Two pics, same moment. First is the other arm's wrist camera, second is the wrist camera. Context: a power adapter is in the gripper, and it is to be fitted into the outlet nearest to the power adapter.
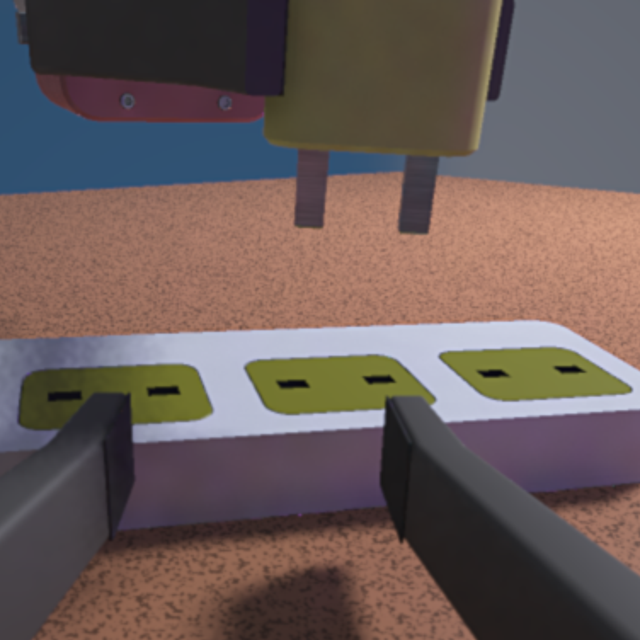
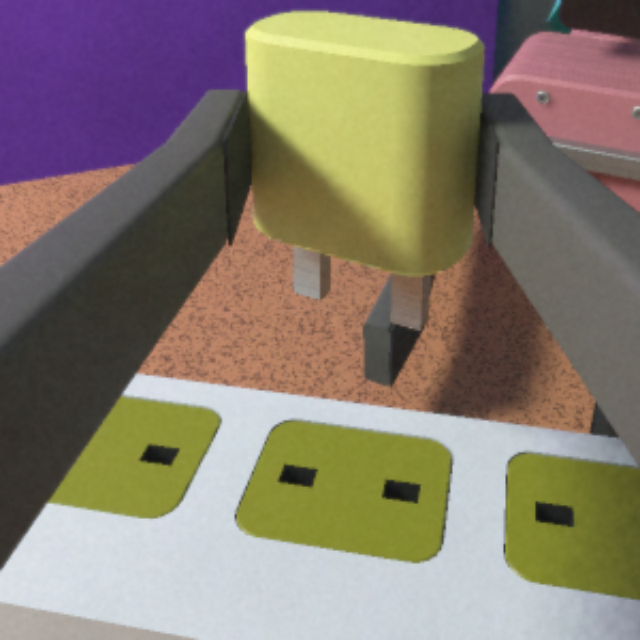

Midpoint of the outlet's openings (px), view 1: [336, 381]
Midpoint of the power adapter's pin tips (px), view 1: [360, 229]
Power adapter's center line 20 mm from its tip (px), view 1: [370, 129]
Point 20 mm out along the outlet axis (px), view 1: [344, 302]
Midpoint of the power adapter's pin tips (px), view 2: [359, 308]
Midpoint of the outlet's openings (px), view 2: [349, 483]
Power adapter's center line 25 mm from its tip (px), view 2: [360, 194]
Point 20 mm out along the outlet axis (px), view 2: [349, 405]
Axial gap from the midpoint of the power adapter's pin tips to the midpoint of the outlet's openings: 38.1 mm
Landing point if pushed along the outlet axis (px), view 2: [357, 459]
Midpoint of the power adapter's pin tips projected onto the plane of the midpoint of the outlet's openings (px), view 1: [344, 393]
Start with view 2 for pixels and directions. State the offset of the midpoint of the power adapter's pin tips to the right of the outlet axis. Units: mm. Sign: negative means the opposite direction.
+1.8
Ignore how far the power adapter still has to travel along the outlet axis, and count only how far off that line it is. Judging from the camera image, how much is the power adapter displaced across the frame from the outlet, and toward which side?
1.8 mm toward the right
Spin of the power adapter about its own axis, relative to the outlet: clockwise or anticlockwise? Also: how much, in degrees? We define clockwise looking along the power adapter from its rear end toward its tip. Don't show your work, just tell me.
16.8 degrees clockwise
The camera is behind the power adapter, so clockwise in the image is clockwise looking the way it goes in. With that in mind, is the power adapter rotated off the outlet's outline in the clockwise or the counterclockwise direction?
It's rotated off in the clockwise direction.
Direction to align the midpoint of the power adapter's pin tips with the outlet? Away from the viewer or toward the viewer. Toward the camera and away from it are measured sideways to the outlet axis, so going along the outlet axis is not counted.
Toward
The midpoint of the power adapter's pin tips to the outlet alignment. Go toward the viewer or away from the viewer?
Toward
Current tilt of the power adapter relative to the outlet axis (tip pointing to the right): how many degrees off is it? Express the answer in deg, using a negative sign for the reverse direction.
0.0
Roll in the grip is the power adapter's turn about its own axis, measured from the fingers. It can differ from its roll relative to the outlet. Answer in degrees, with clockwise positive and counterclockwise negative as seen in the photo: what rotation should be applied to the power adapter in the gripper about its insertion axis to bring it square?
-27.5°
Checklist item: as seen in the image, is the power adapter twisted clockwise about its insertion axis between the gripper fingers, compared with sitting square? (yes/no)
Yes
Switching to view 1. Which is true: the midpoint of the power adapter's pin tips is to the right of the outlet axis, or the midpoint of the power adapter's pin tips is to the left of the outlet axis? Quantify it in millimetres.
2.0 mm right
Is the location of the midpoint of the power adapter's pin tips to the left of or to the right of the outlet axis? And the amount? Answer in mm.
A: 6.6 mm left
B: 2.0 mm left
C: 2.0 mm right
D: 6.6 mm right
C
